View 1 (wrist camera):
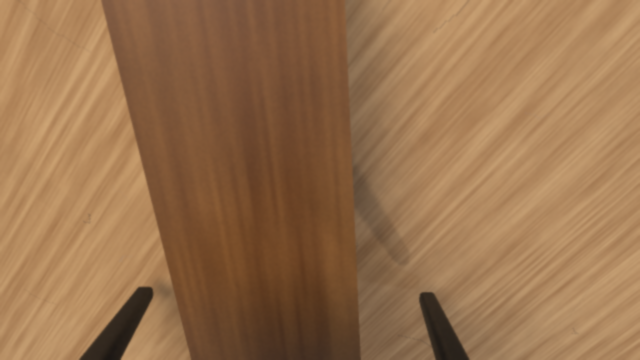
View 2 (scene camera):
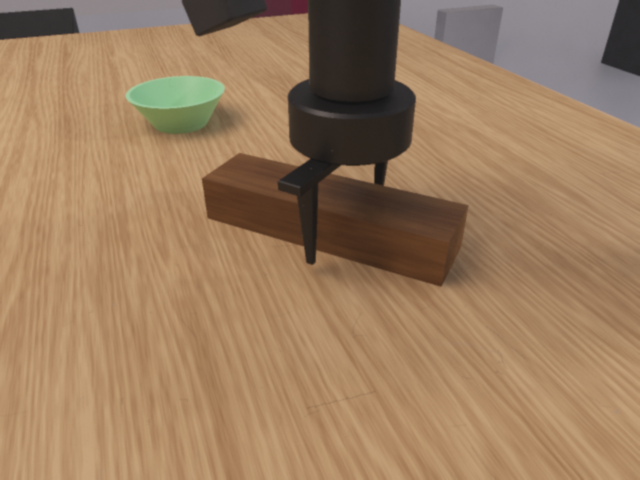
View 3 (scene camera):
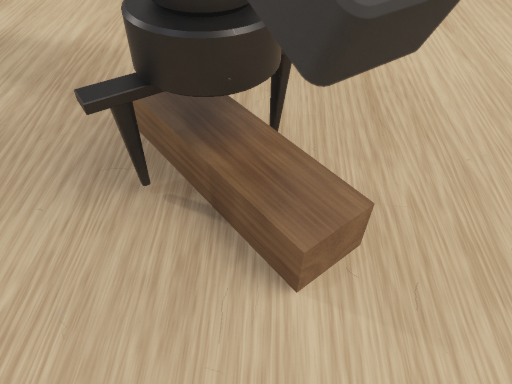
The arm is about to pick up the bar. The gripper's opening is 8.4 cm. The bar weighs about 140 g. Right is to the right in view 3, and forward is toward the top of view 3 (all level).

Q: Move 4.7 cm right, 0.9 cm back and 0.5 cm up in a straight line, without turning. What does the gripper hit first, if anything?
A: The bar
